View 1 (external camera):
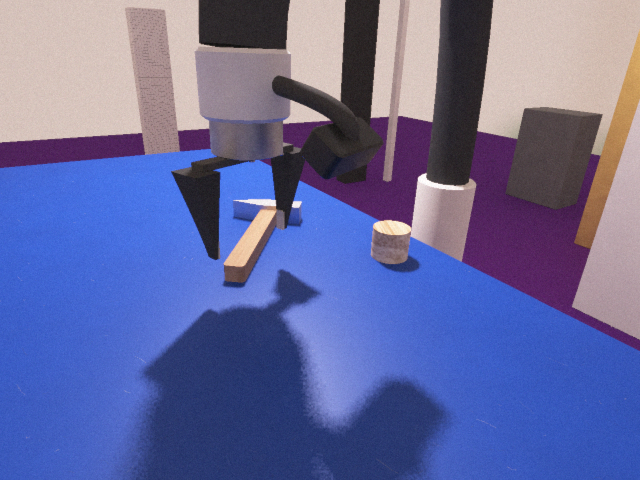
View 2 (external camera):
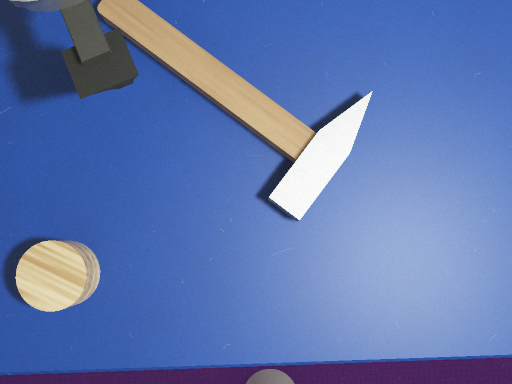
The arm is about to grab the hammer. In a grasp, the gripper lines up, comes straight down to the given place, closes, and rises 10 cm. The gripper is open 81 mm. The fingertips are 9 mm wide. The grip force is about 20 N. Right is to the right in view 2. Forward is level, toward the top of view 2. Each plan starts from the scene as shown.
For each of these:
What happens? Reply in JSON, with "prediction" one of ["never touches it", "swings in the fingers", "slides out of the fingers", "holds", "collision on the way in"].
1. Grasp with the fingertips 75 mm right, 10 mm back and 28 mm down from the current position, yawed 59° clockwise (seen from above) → {"prediction": "swings in the fingers"}
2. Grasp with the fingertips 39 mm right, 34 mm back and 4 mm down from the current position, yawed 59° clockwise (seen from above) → {"prediction": "never touches it"}
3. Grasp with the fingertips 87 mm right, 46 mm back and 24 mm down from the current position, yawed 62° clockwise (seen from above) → {"prediction": "holds"}
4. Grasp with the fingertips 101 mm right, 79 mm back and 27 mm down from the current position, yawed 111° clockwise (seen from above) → {"prediction": "collision on the way in"}
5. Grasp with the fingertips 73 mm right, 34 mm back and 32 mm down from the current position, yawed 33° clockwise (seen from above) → {"prediction": "swings in the fingers"}
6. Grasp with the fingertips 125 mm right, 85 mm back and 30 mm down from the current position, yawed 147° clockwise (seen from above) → {"prediction": "collision on the way in"}
